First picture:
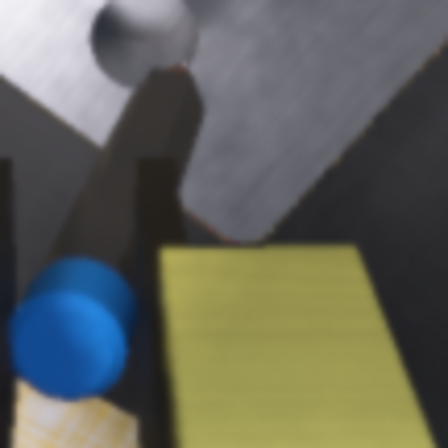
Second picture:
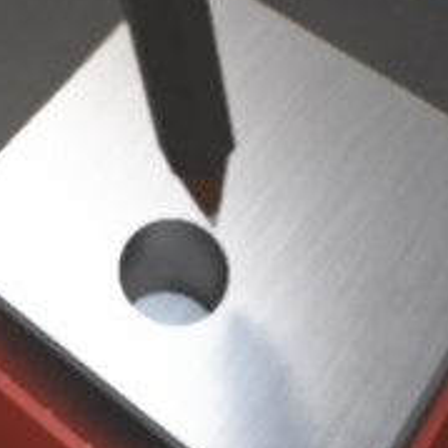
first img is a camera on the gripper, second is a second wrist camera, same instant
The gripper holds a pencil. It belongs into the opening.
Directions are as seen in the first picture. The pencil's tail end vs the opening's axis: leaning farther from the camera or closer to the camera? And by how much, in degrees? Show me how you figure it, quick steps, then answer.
Leading end at [183, 66]
50 mm back along its center line: [132, 186]
If it were straight, that would be at [212, 215]
The difference has a component of 37.4 px closer to the camera
At about 8.37 px/mm, that's 37.4 / 8.37 = 4.5 mm
Its tail end leans asin(4.5 / 50) = 5° that way, so its leading end points farther from the camera
=> closer, 5°

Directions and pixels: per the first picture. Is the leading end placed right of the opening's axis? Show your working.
Leading end at [183, 66], opening at [144, 39]
Gap along the axis ≈ 12.8 mm
Pushed straight in, it lands at [177, 38]
Its miss has a component of 33.5 px right
Scale that way ≈ 6.71 px/mm
Offset = 33.5 / 6.71 = 5.0 mm
=> yes

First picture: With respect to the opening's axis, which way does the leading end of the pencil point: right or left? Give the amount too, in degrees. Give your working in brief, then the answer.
Leading end at [183, 66]
50 mm back along its center line: [132, 186]
If it were straight, that would be at [212, 215]
The difference has a component of 73.8 px left
At about 9.21 px/mm, that's 73.8 / 9.21 = 8.0 mm
Its tail end leans asin(8.0 / 50) = 9° that way, so its leading end points right
=> right, 9°
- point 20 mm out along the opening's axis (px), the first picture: [149, 84]
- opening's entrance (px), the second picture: [173, 270]
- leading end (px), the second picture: [214, 225]
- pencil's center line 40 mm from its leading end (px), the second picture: [172, 38]
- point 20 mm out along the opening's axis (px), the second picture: [178, 199]
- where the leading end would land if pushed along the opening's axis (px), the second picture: [208, 269]

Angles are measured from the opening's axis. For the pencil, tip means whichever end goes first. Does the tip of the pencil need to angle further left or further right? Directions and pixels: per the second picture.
Further left
